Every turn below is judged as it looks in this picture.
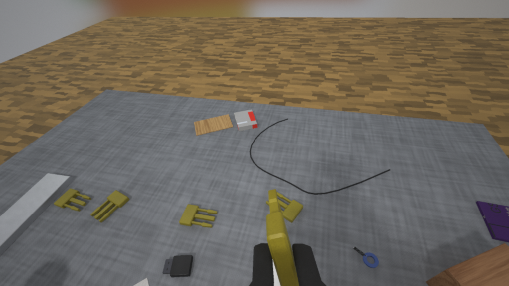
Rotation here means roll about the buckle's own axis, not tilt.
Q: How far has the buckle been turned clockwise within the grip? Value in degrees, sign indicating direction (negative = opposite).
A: -15
